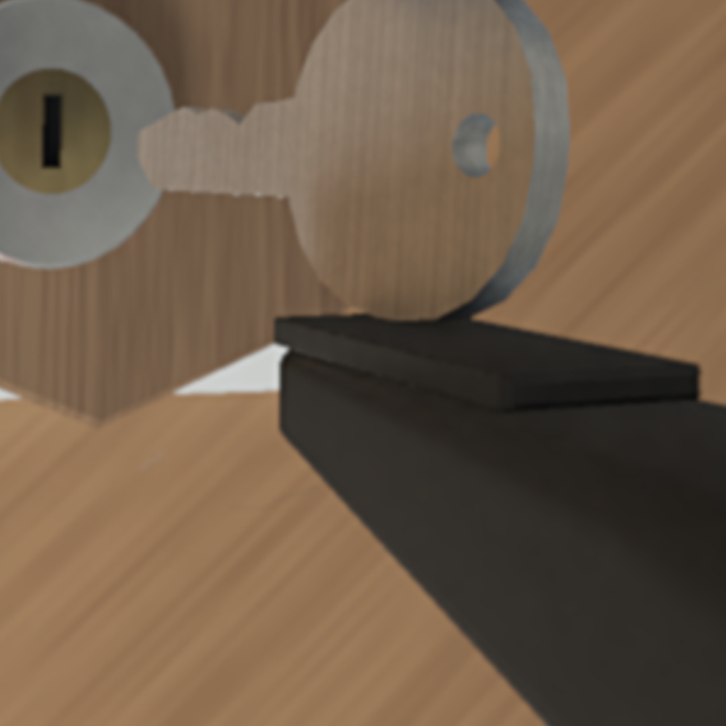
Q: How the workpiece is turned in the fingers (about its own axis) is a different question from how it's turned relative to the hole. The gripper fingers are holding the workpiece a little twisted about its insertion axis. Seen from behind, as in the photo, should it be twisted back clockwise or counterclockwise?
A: Counterclockwise
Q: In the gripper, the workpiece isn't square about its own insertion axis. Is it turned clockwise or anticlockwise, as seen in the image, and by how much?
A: clockwise, 4°
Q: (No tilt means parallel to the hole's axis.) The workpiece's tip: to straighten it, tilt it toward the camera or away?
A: Away, by 11°.
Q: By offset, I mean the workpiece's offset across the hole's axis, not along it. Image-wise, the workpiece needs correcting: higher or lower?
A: Higher
